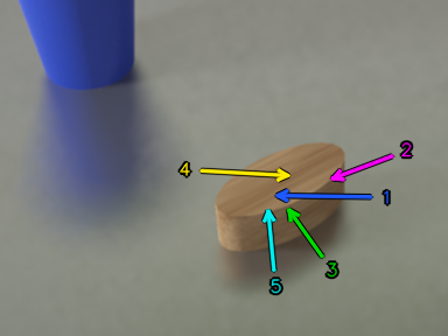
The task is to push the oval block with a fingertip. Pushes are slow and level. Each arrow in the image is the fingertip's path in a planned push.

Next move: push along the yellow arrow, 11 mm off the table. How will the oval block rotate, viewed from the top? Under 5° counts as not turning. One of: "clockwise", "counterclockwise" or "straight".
clockwise

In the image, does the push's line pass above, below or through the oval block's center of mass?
Above it

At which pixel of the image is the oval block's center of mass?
[282, 196]

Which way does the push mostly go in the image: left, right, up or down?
right

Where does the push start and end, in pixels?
From [201, 170] to [287, 175]
